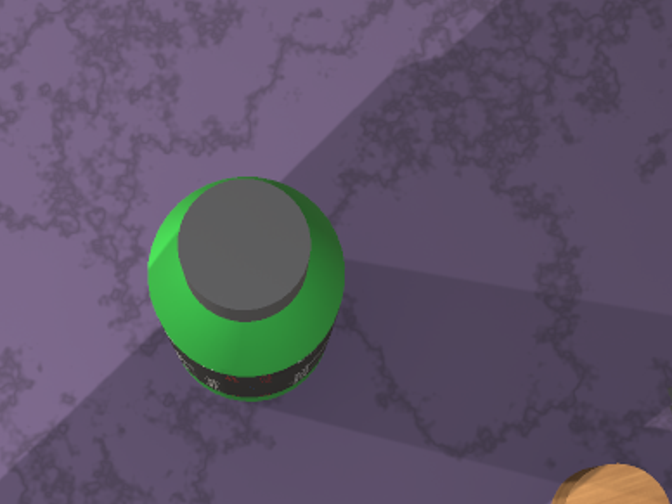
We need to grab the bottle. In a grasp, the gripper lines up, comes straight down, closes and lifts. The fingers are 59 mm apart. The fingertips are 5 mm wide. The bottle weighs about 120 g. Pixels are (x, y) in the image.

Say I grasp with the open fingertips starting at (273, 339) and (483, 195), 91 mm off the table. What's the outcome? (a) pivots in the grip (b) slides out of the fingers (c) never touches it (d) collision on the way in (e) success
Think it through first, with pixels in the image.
Way in: a finger hits the bottle at (259, 308).
Answer: d
